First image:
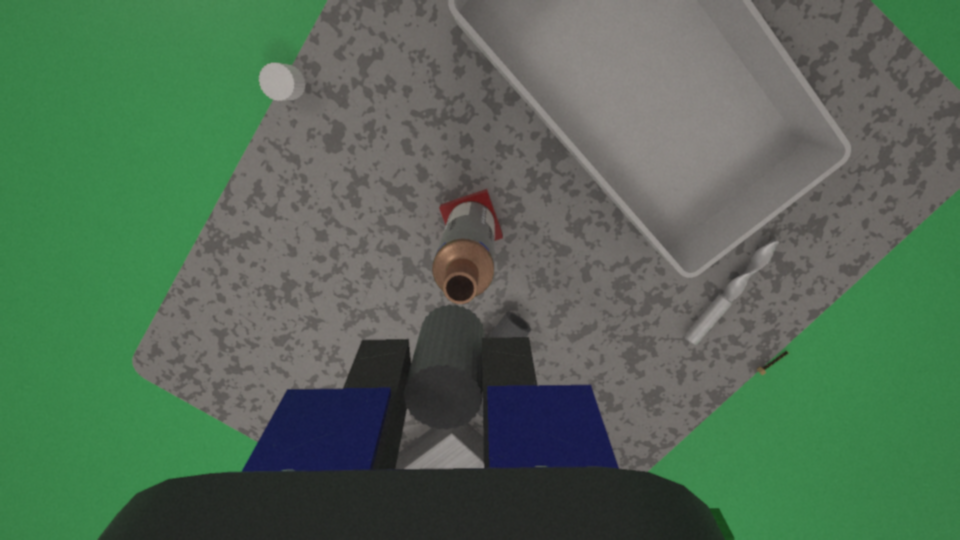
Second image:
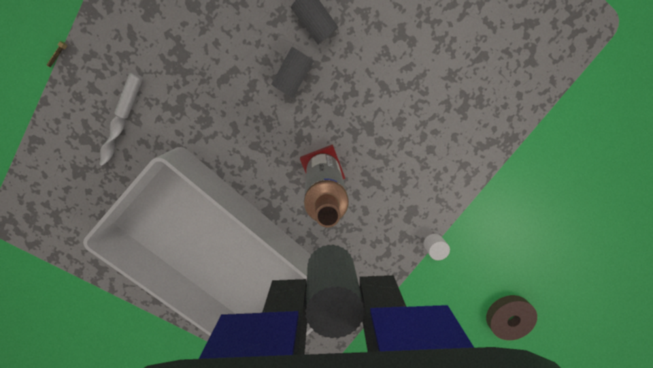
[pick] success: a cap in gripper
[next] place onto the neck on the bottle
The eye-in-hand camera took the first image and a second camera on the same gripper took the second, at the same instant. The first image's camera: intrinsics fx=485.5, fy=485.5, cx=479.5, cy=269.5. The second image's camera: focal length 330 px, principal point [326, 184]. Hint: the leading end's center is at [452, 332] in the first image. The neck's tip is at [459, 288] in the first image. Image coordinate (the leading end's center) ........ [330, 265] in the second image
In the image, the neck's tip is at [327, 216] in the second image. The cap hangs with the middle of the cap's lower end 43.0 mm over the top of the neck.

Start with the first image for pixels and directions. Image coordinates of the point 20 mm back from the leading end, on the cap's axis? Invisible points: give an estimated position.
[446, 372]
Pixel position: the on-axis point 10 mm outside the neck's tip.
[458, 299]
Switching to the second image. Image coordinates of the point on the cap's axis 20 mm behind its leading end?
[333, 294]
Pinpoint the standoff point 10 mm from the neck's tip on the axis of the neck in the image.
[328, 224]
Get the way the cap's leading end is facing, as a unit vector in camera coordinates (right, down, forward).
[-0.03, -0.25, 0.97]
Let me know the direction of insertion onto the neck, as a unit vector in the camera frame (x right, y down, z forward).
[-0.04, -0.30, 0.95]
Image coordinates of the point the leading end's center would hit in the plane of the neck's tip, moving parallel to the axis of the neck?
[326, 222]
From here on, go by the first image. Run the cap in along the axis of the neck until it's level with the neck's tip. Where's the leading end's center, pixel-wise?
[461, 279]
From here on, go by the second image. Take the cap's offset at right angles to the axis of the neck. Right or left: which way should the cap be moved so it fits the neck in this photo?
right
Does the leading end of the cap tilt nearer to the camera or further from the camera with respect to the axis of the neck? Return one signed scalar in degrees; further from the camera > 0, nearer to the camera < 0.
3
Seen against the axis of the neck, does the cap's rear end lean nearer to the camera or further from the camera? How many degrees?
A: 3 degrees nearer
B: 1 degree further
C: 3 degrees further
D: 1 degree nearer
A
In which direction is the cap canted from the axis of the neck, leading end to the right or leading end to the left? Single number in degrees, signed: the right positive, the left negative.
0
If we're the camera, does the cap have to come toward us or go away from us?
toward us
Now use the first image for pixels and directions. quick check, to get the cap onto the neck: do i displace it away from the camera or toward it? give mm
away from the camera, 3.6 mm
